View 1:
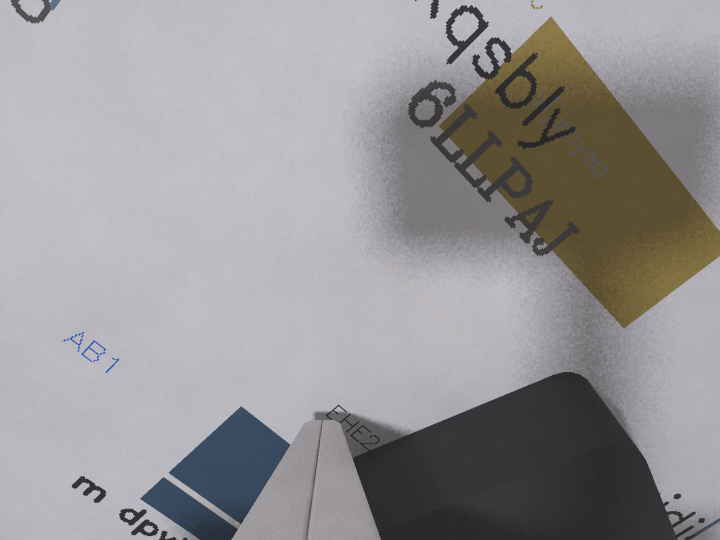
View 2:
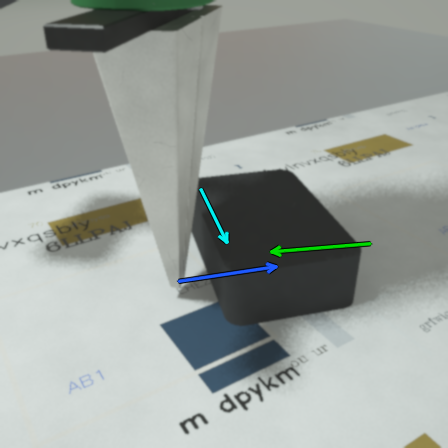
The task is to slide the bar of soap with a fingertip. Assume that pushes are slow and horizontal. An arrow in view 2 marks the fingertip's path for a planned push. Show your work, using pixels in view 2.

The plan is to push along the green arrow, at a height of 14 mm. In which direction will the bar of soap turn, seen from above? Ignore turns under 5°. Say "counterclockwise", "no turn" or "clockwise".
Center of mass: (263, 235)
Path: (369, 243) to (271, 251)
Looking along the push, its line passes 16 mm left of the center of mass.
Pushing on the left turns it clockwise.
Answer: clockwise
